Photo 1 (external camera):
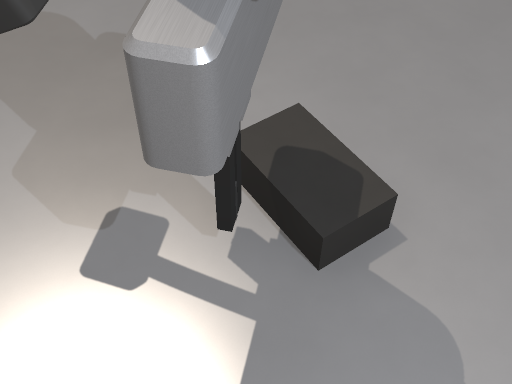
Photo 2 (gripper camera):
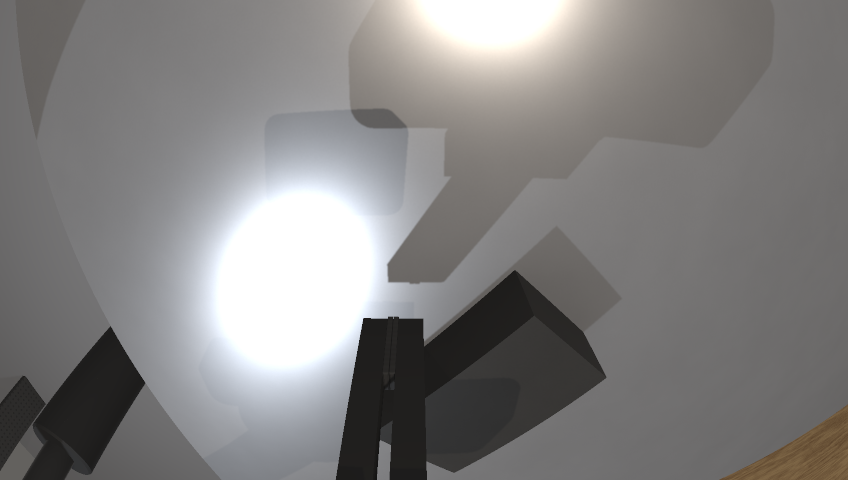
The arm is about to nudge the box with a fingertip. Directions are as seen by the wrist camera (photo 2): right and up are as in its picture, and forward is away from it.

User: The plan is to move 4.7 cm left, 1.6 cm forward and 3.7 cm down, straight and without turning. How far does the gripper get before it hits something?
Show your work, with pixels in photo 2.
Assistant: Path of the gripper's tip: [393, 324] to [301, 388]
Height above the table: 1.9 cm to 2.0 cm
Nothing is in the way.
Answer: All the way
